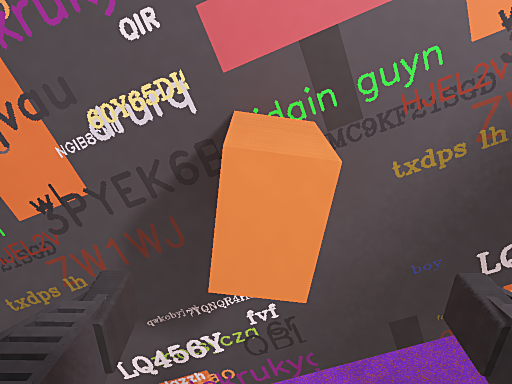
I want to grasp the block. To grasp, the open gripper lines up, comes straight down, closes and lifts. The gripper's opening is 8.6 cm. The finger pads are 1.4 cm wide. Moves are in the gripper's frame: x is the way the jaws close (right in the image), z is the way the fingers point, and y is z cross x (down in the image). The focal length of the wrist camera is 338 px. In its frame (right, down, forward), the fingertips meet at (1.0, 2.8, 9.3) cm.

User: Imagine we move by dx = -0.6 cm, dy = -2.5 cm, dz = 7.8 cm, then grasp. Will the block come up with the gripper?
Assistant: Yes

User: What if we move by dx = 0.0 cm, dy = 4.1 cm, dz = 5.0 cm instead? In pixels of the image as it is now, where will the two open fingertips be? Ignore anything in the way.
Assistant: (183, 289) and (371, 290)

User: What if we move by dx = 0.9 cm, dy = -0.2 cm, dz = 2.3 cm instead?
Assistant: (183, 241) and (439, 242)
